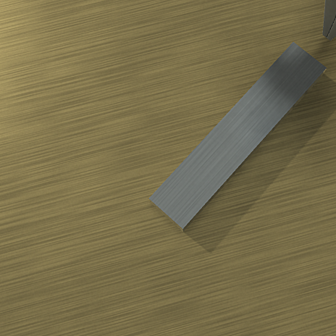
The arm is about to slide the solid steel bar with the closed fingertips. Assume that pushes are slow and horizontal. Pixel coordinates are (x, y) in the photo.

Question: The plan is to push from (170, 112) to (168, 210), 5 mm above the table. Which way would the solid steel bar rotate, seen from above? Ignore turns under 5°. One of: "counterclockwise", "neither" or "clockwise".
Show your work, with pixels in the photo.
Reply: In the photo, it goes mostly down.
The center of mass is at (239, 134).
The push's line passes left of the center of mass.
Pushing down, left of the center of mass, turns it counterclockwise.
Answer: counterclockwise
